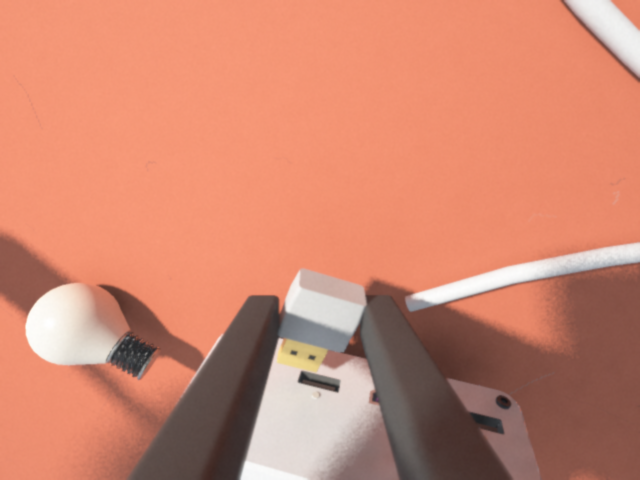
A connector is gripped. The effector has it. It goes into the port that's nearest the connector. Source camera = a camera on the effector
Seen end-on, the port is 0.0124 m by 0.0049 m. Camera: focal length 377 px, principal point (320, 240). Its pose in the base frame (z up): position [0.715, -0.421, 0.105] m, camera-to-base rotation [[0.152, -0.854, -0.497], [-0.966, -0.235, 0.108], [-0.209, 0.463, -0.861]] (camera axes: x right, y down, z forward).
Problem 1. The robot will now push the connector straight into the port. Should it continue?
Not yet. Tilt the connector's rear end 14 deg to the left, pivoting on its leading end. Roll it 12 deg clockwise, as seen from its rear end. Shift the connector 7.1 mm to the right and 1.1 mm toward the viewer. Then slide it straight in.
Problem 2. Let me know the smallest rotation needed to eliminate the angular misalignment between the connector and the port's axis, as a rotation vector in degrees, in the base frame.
[0, -2, 14]
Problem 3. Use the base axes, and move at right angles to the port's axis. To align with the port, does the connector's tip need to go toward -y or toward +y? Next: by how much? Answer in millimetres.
-y, 7.2 mm
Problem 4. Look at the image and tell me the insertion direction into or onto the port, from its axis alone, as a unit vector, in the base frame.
[-1.00, -0.05, 0.00]
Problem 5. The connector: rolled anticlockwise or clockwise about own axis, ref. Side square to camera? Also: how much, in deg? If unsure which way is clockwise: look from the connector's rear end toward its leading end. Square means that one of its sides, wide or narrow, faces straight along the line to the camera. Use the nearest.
anticlockwise, 17 deg
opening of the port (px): (319, 381)
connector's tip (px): (297, 362)
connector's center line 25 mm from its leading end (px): (327, 298)
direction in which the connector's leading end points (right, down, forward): [-0.34, 0.81, 0.48]
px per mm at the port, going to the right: 3.4
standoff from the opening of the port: 5.3 mm
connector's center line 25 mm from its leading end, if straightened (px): (304, 293)
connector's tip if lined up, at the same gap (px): (321, 368)
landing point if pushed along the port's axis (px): (295, 374)
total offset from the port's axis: 7.2 mm
